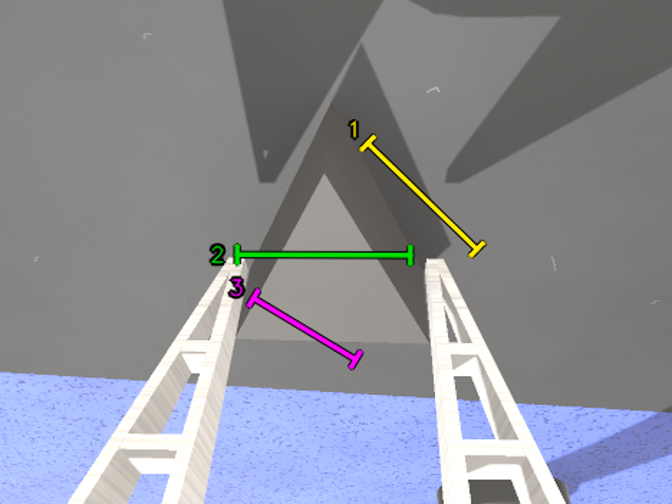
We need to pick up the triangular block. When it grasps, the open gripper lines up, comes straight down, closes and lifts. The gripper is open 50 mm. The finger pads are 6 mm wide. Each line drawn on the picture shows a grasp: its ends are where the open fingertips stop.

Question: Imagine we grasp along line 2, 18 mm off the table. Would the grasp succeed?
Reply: Yes
